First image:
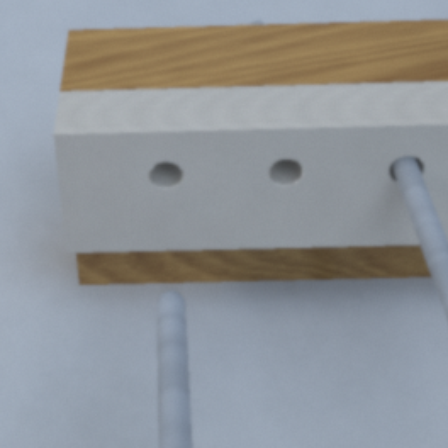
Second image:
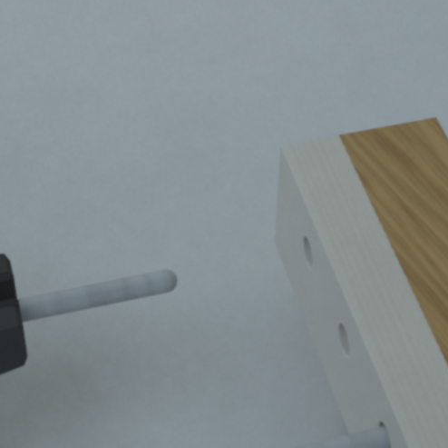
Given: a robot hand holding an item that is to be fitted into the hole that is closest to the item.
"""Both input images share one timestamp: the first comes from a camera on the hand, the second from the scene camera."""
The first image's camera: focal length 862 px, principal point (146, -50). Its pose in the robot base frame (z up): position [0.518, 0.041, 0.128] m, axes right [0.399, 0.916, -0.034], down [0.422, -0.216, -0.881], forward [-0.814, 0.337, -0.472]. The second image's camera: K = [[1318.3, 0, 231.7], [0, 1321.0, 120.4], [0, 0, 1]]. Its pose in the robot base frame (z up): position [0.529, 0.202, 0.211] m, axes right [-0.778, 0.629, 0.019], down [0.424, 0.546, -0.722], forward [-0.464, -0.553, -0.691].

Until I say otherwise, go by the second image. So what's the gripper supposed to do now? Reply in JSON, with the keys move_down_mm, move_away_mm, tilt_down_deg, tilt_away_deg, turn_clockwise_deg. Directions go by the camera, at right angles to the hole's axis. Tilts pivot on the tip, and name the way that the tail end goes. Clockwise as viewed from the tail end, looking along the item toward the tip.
{"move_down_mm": -0.1, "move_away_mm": 0.3, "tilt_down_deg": 0, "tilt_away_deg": 0, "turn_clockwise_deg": 0}
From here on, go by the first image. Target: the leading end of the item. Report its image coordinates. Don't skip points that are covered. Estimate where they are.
(170, 293)
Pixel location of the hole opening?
(165, 175)
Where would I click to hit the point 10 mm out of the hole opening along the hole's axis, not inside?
(167, 218)
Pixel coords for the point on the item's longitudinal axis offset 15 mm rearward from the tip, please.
(173, 386)
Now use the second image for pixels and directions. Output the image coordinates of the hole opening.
(307, 252)
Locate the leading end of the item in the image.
(177, 278)
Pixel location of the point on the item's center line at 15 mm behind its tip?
(96, 295)
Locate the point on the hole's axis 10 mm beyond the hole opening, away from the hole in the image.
(256, 262)
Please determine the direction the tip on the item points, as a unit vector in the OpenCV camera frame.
[0.96, -0.17, 0.21]
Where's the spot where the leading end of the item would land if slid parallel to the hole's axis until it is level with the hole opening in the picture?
(307, 252)
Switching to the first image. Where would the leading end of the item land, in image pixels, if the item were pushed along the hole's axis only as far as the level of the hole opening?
(167, 175)
